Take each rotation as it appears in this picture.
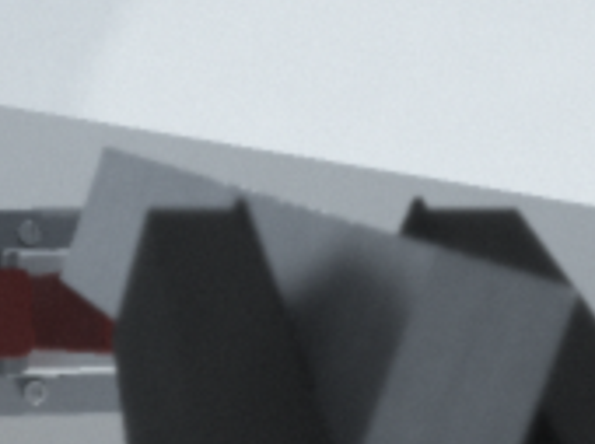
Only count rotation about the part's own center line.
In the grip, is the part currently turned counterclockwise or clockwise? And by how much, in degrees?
clockwise, 16.5 deg
